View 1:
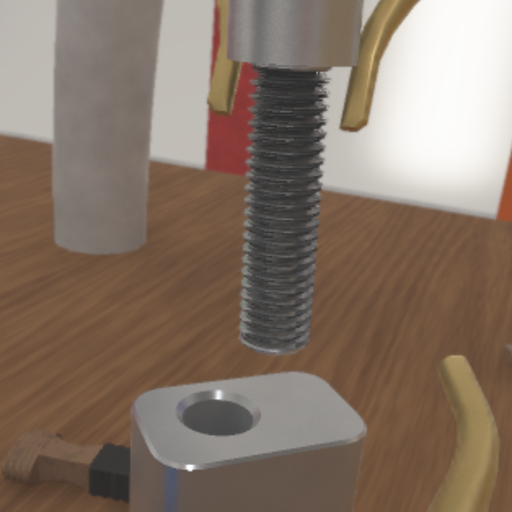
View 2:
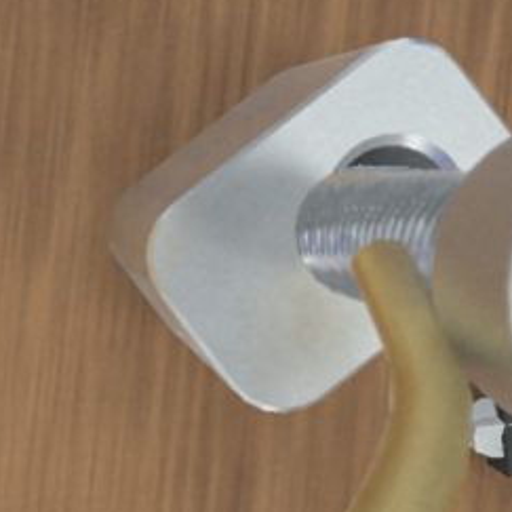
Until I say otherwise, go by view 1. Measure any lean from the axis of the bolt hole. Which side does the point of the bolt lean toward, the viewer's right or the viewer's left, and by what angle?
The viewer's right, 2°
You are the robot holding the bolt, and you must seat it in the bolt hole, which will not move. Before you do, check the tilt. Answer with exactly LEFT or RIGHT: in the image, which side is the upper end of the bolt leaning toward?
LEFT
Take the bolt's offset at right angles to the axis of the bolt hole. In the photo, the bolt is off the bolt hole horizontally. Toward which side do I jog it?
The left side
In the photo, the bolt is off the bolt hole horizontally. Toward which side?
The right side
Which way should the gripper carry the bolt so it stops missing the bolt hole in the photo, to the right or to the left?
It should carry it to the left.
